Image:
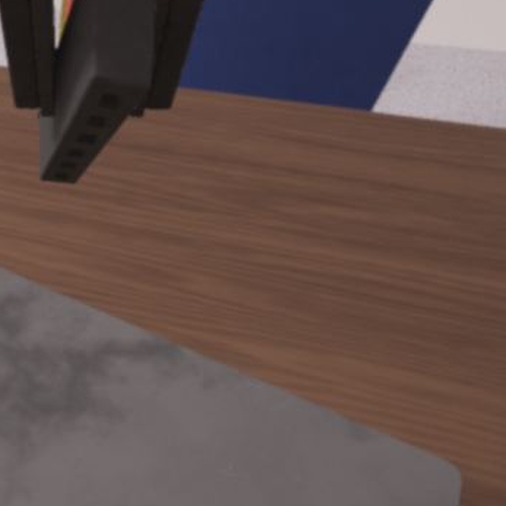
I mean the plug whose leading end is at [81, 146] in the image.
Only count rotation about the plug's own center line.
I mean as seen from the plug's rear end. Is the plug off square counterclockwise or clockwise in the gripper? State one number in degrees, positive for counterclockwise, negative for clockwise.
15
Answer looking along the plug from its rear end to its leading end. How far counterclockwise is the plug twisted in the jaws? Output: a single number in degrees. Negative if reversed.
15
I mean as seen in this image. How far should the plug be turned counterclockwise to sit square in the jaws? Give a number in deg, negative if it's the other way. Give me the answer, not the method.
15
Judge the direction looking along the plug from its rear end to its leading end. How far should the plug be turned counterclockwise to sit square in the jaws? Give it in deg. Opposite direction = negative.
-15
